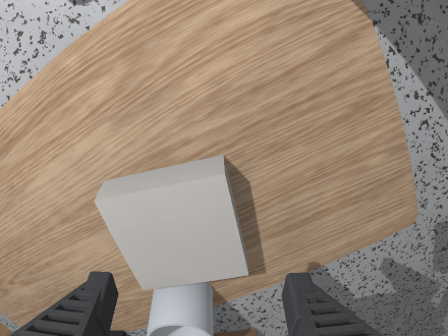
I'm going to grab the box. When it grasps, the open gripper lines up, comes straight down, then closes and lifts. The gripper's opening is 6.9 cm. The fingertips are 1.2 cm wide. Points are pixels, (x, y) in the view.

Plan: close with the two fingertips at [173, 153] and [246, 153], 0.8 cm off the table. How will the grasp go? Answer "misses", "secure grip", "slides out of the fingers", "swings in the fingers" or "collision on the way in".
slides out of the fingers
